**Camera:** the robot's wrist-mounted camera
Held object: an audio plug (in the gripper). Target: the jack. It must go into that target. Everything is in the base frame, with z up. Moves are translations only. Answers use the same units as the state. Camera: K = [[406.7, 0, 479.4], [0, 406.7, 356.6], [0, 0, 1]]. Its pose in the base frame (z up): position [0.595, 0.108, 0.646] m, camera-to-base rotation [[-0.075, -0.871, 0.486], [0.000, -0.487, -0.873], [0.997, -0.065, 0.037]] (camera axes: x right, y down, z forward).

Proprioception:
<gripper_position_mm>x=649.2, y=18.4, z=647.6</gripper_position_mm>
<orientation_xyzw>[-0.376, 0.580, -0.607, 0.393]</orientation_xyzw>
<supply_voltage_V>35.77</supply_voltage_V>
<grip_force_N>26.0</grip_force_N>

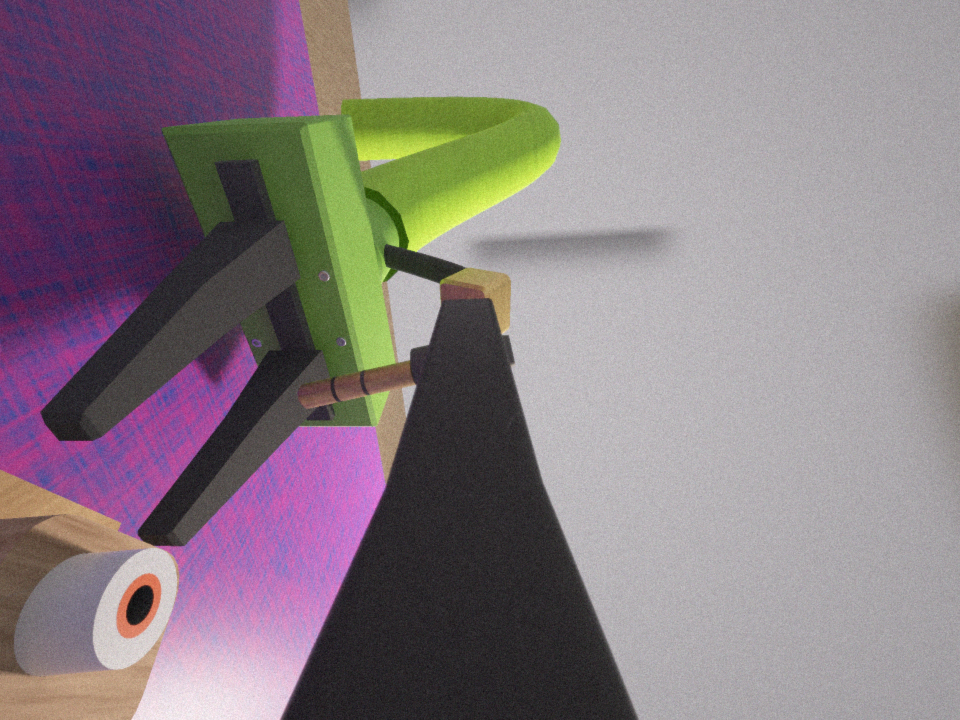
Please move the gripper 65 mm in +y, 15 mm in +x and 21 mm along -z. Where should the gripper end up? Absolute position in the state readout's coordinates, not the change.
x=664.2, y=83.4, z=626.6

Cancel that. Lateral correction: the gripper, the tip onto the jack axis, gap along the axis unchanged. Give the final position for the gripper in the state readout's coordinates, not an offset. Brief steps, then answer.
Now at x=649.2, y=18.4, z=647.6
Move by x=-42.8, y=-1.6, z=0.0
x: 649.2 - 42.8 = 606.4
y: 18.4 - 1.6 = 16.8
z: 647.6 + 0.0 = 647.6
Answer: x=606.4, y=16.8, z=647.6
